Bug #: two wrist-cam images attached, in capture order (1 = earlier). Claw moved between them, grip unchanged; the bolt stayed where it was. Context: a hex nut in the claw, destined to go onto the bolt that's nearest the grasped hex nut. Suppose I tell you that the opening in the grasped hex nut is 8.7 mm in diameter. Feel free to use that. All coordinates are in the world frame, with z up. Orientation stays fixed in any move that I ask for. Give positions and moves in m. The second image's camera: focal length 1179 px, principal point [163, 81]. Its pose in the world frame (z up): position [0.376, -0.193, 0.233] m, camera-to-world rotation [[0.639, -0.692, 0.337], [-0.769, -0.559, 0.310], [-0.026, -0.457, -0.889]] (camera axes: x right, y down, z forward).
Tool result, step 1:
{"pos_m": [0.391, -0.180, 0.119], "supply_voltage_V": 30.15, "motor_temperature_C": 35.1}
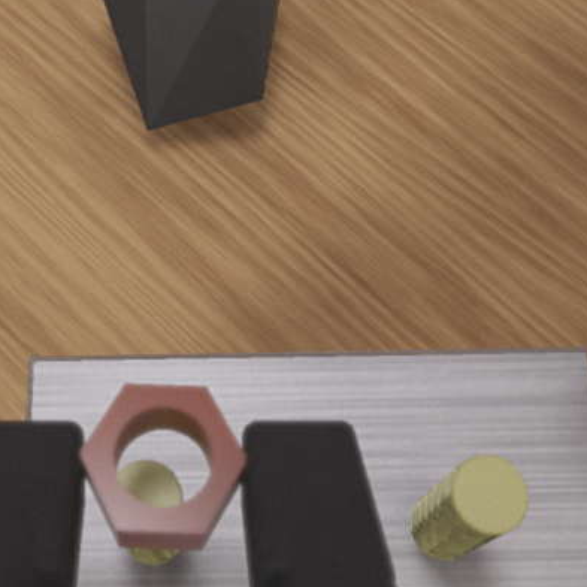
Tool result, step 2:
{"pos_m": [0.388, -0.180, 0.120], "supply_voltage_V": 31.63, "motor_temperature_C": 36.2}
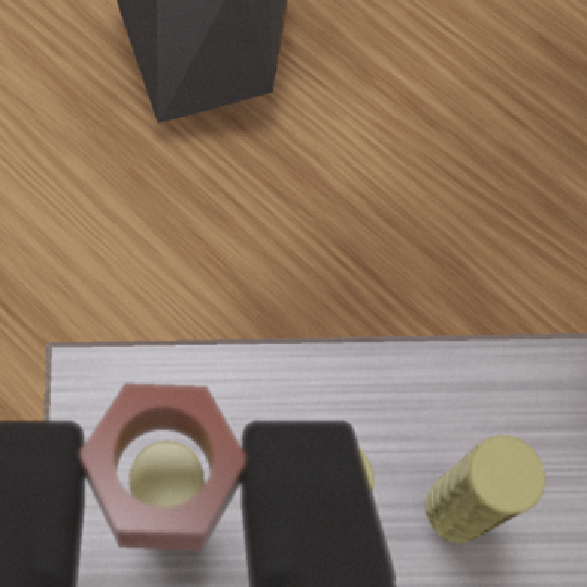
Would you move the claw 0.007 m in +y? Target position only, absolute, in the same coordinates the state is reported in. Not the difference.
[0.388, -0.173, 0.120]
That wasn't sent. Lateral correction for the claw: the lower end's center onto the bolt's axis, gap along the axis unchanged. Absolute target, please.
[0.389, -0.179, 0.120]
